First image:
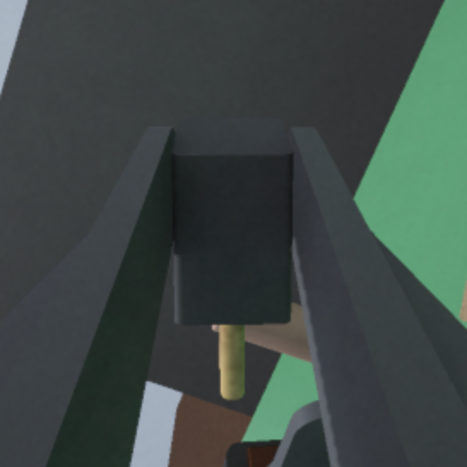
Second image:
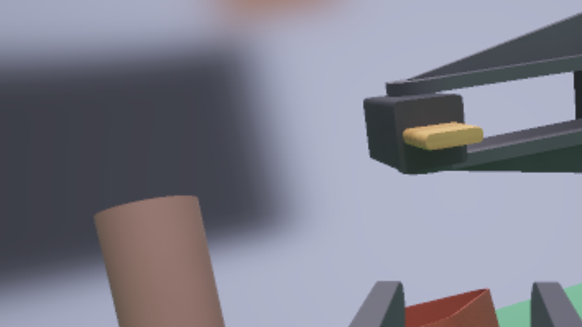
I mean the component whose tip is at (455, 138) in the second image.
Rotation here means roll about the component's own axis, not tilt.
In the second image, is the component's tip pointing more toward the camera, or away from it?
Toward
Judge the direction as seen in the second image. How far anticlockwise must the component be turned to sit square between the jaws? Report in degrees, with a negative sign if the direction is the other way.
2
